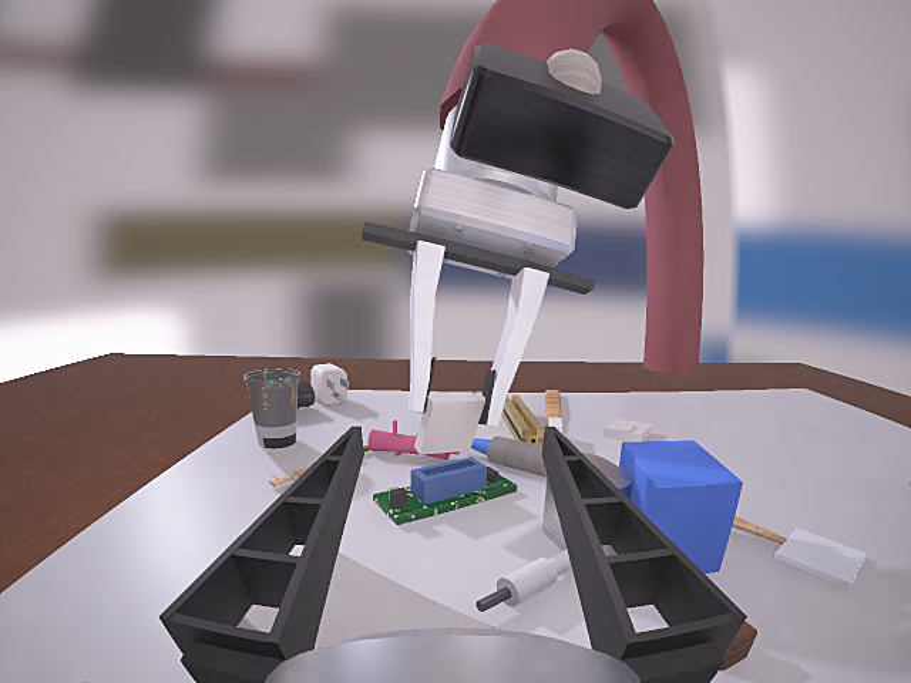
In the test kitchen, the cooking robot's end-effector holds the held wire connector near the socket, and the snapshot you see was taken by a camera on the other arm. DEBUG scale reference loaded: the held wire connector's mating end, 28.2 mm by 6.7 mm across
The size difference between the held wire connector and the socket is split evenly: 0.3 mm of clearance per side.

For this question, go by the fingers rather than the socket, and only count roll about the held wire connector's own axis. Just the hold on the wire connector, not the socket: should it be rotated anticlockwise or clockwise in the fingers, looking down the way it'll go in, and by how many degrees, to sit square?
Clockwise, 24°
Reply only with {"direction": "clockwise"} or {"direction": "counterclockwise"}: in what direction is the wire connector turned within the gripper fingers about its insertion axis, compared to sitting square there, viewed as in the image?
{"direction": "counterclockwise"}
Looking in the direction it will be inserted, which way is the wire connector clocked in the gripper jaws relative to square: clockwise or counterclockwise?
Counterclockwise
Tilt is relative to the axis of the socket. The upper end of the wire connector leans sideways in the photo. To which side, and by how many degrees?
Right, 14°
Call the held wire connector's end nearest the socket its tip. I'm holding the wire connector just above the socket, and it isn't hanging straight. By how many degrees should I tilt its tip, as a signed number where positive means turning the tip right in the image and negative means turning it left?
14°
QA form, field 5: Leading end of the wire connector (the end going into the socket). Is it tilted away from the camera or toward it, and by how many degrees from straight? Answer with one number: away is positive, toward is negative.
13°
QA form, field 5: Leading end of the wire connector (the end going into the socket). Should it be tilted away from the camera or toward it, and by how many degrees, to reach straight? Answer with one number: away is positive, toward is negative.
-13°
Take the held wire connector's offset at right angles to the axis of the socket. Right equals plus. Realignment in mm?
3 mm
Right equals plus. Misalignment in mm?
-3 mm
